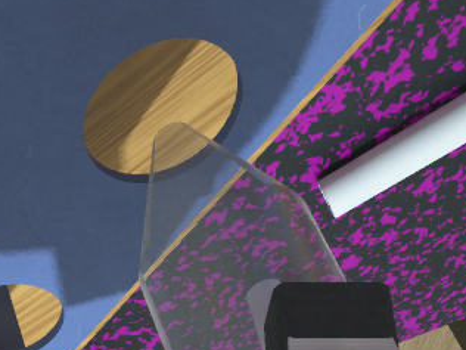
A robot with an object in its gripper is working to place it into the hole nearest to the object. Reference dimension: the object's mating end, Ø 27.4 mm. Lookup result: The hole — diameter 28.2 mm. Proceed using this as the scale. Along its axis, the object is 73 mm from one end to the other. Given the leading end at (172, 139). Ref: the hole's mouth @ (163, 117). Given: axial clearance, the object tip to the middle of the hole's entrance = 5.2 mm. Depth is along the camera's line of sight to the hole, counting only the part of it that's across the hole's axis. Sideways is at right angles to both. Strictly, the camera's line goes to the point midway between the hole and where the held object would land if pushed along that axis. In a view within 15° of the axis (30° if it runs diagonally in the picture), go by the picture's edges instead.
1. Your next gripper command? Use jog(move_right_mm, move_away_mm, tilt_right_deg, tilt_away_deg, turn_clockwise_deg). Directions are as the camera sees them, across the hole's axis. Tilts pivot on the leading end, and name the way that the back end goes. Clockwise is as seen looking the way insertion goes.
jog(0.1, 0.2, 0, 0, 0)
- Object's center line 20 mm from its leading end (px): (213, 230)
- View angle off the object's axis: 46°
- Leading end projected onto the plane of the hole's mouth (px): (162, 117)
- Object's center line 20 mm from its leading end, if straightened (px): (213, 230)
